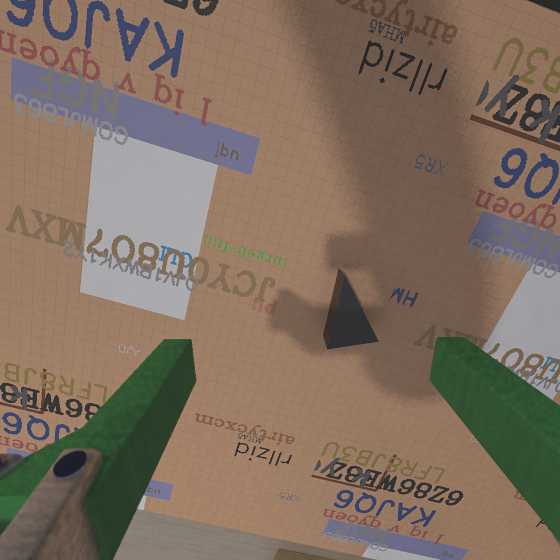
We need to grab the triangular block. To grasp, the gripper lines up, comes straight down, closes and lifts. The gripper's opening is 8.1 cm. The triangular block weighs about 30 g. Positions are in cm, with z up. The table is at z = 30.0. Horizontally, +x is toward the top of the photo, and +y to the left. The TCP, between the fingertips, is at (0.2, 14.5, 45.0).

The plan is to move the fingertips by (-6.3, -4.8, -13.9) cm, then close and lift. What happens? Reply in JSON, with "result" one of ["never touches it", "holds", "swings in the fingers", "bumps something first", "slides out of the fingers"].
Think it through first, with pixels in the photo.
Open fingertips: (301, 334) and (393, 333)
Their height above the table: 1.2 cm
Way in: clear.
The fingers overlap it by 1.3 cm from their tips.
Width at the pads: 4.2 cm
Once gripped, the pads press on it head-on.
Weight: about 30 g
Center of mass: (346, 317), 1.7 cm horizontally from the middle of where it's gripped
The pads can hold that.
Answer: {"result": "holds"}
